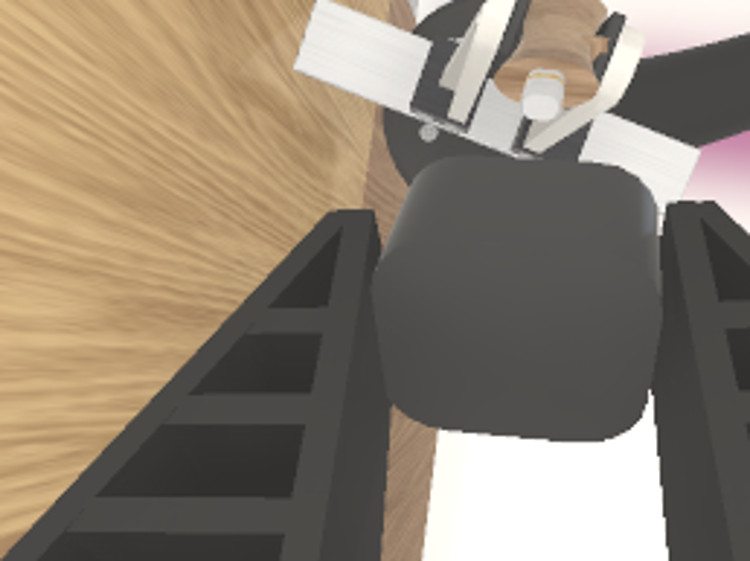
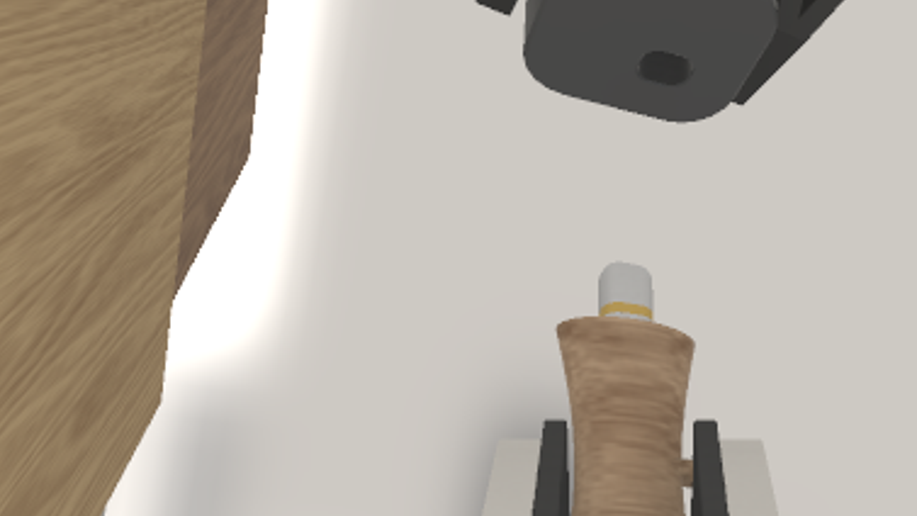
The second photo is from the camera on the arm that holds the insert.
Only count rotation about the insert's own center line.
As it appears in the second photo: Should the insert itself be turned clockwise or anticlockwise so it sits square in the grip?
anticlockwise
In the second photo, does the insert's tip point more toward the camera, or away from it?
away
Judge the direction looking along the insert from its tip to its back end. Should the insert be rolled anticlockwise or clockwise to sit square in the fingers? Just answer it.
clockwise
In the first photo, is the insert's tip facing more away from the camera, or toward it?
toward
